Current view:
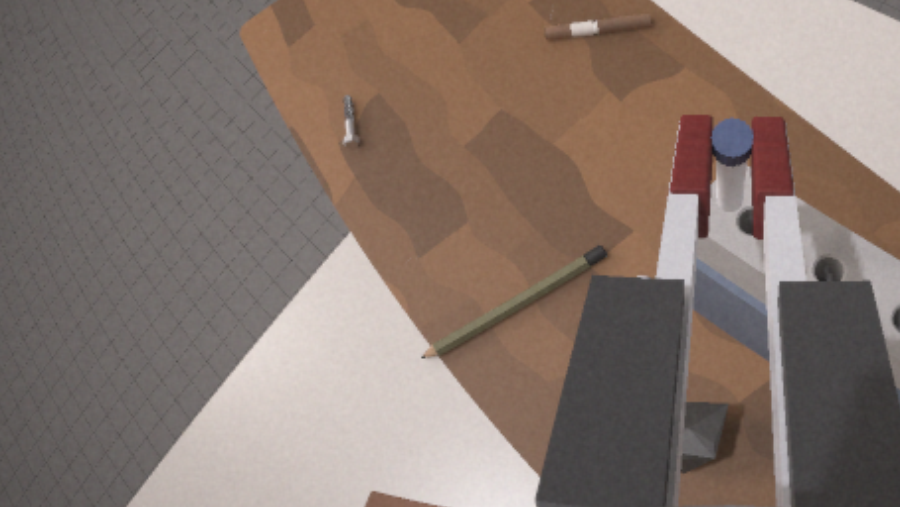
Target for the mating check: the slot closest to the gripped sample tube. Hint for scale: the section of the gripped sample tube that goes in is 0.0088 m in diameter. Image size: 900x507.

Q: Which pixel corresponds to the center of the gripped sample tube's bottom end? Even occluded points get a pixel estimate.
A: [729, 200]
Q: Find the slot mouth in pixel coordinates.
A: [753, 220]
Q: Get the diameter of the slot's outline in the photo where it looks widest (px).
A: 29 px
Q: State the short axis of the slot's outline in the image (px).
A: 26 px
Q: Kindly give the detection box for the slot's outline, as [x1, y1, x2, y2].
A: [738, 207, 767, 234]
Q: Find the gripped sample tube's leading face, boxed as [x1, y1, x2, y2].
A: [717, 189, 741, 211]
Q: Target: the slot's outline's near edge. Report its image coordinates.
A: [752, 234]
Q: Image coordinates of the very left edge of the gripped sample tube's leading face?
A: [717, 199]
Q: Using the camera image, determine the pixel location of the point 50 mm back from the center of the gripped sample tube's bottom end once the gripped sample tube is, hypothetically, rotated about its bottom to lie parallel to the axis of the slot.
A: [732, 124]
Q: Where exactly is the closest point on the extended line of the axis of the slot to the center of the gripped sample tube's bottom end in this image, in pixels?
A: [757, 187]
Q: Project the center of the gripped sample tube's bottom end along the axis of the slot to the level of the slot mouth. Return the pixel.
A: [728, 232]
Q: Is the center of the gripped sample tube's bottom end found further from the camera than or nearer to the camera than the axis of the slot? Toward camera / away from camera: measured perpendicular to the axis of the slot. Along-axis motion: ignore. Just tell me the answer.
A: nearer
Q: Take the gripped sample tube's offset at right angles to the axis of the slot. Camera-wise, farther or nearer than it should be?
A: Nearer
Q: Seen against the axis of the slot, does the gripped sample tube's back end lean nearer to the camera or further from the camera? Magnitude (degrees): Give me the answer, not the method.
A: nearer, 8°
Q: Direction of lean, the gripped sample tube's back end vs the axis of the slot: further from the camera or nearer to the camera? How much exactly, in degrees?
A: nearer, 8°
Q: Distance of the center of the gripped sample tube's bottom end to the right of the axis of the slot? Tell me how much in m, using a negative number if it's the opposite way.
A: -0.009
